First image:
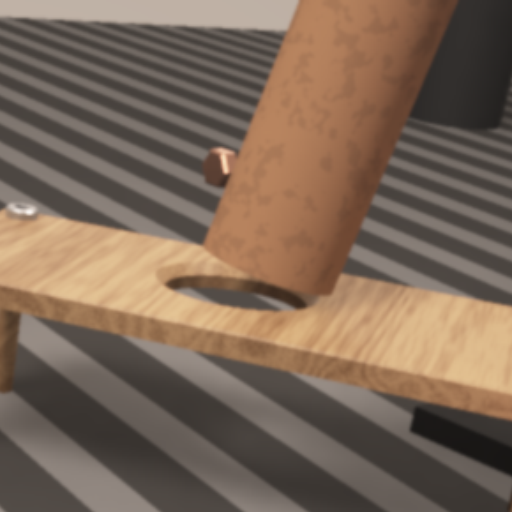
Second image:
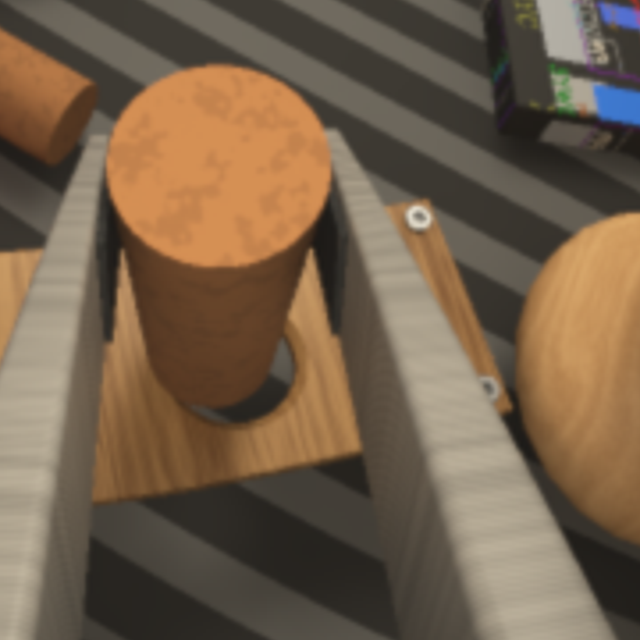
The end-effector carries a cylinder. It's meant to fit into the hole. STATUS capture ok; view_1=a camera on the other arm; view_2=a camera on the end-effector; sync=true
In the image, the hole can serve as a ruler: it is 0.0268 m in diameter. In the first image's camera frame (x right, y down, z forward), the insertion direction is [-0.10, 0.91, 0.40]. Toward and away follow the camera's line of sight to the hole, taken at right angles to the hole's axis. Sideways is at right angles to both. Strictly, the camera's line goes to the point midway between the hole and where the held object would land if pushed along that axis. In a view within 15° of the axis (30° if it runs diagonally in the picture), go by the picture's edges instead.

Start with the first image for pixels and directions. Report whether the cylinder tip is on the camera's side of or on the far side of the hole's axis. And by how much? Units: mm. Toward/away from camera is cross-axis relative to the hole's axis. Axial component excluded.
3 mm to the camera's side
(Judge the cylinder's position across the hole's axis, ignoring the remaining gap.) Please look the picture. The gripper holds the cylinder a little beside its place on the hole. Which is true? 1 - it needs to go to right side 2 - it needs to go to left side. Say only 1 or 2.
2
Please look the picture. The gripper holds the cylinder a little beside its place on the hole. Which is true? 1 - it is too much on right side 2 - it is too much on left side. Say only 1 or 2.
1
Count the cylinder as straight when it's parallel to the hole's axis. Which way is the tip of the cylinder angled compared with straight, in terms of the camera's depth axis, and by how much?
Toward the camera, 4°
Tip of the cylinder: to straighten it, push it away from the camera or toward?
Away
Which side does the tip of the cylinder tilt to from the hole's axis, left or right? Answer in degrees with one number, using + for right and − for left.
-12
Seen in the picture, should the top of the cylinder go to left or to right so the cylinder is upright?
left
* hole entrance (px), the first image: (237, 285)
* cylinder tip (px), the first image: (267, 268)
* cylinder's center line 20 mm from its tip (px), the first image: (310, 165)
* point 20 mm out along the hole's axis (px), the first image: (256, 179)
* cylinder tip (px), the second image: (210, 346)
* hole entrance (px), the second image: (234, 358)
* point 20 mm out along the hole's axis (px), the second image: (255, 319)
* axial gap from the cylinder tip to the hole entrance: 5 mm
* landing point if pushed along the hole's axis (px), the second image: (206, 354)
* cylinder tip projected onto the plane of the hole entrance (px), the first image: (263, 293)
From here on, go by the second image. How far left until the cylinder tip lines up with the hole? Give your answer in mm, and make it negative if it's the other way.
-5
